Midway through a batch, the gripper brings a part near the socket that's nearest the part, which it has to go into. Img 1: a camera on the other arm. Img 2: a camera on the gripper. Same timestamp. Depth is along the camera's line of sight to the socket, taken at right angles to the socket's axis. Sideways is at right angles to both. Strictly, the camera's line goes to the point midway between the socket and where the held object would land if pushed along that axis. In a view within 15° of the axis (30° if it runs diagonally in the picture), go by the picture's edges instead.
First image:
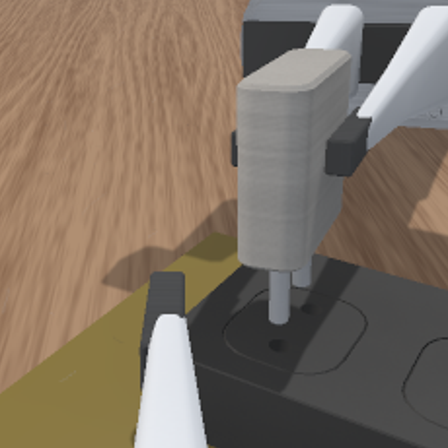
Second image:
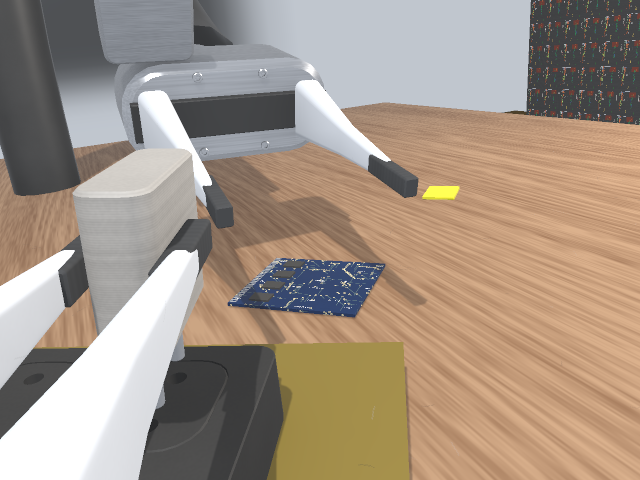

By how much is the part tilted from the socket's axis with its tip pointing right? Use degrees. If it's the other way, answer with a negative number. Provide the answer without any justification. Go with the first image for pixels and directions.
5

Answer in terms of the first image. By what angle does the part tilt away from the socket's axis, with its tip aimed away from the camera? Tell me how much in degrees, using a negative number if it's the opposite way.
-2

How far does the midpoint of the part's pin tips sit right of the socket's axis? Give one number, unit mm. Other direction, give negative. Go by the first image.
-2.2

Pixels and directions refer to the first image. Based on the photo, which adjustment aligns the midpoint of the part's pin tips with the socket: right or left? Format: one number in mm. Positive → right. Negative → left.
2.2

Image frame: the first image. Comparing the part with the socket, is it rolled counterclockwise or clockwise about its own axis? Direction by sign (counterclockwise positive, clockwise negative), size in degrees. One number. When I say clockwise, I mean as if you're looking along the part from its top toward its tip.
7

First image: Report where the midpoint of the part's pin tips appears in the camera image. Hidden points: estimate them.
(290, 301)

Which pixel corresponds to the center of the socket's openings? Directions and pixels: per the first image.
(296, 326)

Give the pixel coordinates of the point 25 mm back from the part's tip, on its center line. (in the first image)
(294, 201)

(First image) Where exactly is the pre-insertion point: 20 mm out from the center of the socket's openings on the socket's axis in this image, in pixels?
(307, 251)

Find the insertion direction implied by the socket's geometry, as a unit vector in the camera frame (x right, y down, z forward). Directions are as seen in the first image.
[-0.04, 0.86, 0.52]

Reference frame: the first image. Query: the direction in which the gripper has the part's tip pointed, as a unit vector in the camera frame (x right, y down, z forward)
[0.03, 0.88, 0.47]

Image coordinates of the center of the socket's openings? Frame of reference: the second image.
(162, 400)

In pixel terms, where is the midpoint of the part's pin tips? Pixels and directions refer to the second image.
(166, 379)

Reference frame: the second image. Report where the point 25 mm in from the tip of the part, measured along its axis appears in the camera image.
(155, 288)

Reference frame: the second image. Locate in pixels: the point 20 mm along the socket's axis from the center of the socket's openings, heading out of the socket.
(146, 331)

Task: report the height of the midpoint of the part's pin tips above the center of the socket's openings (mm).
6.2

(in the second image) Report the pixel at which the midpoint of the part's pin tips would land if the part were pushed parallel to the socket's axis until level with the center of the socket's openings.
(171, 400)

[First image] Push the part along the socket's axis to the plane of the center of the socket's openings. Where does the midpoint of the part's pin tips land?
(287, 324)
